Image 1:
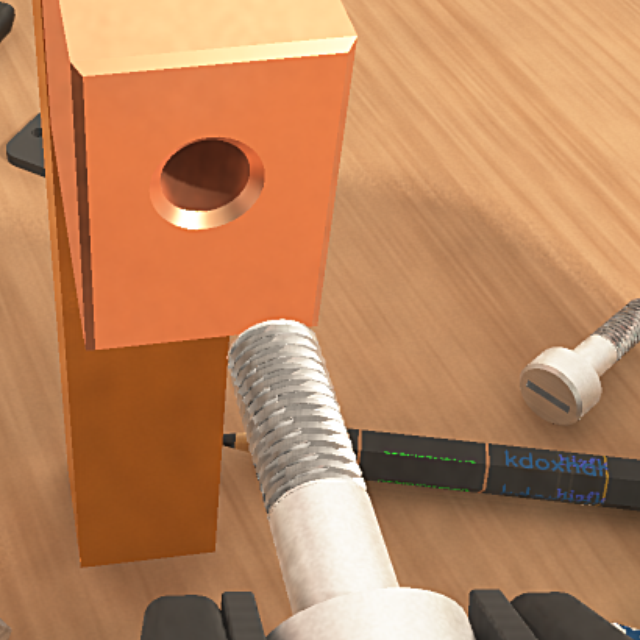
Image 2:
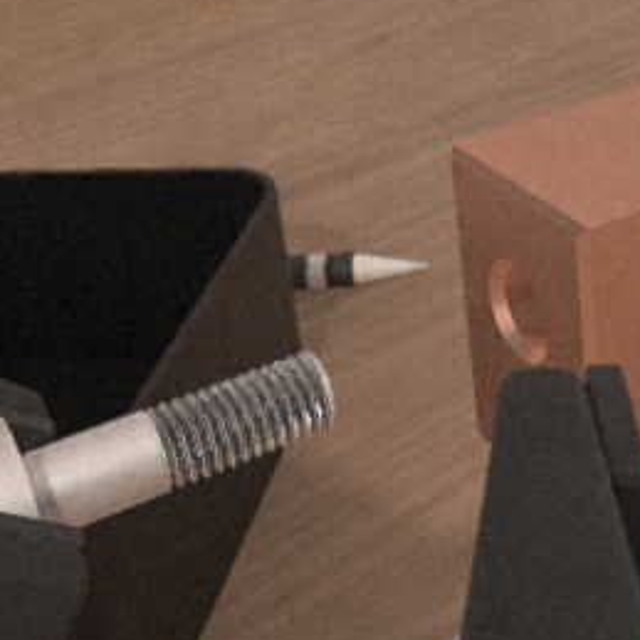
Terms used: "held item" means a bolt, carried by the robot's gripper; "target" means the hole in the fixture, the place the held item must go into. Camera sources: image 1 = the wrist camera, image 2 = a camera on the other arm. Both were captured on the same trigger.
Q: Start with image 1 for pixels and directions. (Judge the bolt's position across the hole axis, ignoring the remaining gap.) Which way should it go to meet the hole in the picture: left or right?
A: Left

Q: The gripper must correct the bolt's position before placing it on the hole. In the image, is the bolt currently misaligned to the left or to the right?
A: To the right
